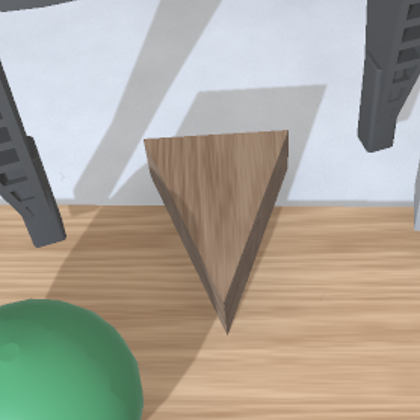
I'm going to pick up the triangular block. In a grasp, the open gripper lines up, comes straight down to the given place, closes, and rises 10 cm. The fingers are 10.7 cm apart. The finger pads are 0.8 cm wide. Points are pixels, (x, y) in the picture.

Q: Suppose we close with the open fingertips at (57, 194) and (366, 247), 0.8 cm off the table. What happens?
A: It's held firmly, and lifts cleanly.
